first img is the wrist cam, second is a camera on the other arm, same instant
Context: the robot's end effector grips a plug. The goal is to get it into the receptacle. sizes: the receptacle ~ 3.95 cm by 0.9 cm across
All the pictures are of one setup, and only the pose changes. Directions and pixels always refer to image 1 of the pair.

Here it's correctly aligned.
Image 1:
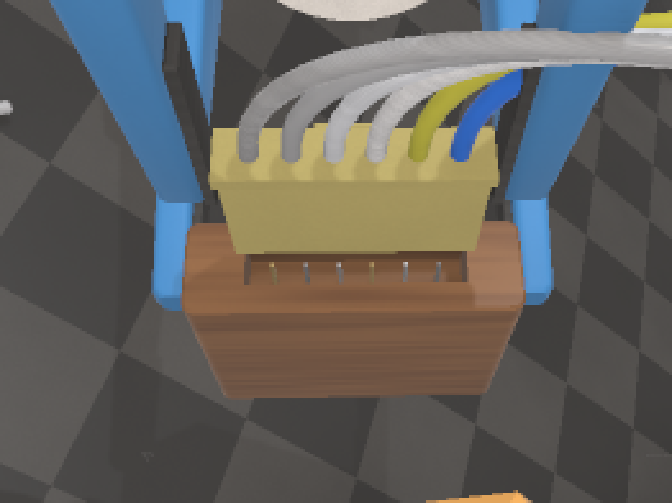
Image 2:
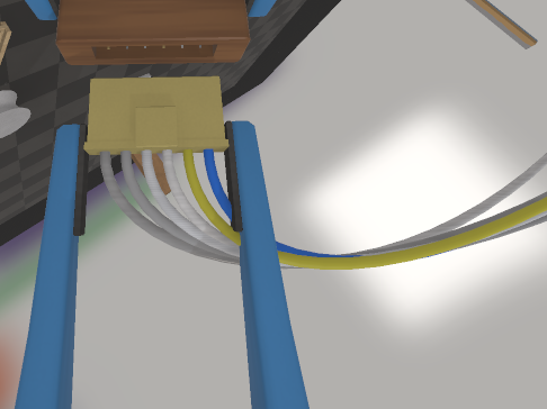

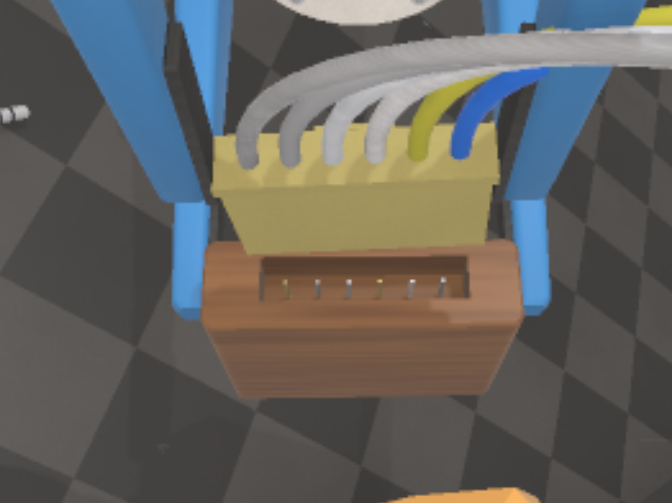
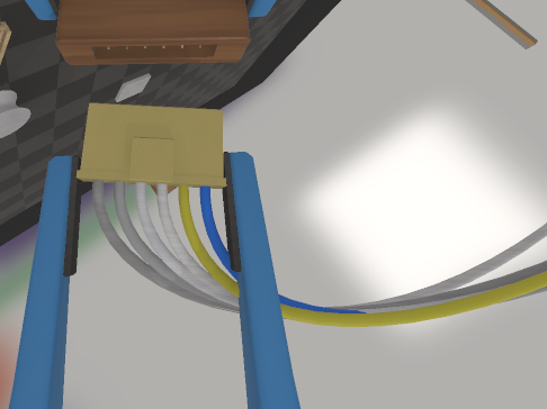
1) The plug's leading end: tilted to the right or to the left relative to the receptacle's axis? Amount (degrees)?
right, 4.4°

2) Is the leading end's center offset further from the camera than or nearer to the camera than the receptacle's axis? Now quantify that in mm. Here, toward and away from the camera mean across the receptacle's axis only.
0 mm

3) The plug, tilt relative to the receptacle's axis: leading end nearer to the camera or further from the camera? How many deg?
further, 0.1°
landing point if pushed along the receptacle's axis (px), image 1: (364, 276)
